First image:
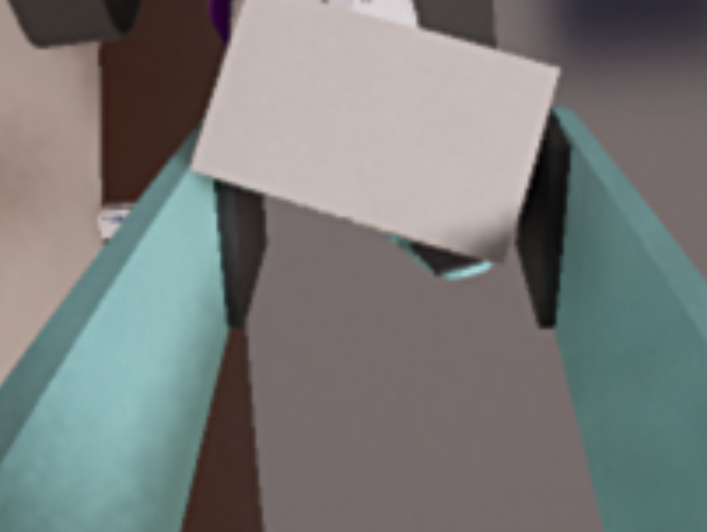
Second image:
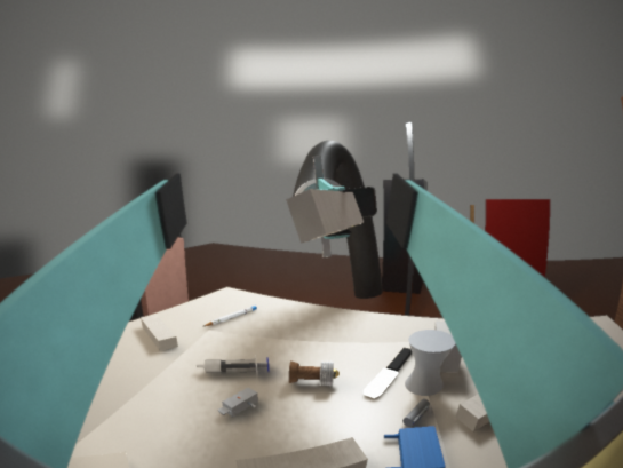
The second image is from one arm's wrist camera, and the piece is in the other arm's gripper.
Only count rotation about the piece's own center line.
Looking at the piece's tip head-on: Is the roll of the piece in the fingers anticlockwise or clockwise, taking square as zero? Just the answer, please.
Anticlockwise
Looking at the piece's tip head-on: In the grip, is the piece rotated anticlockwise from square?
Yes
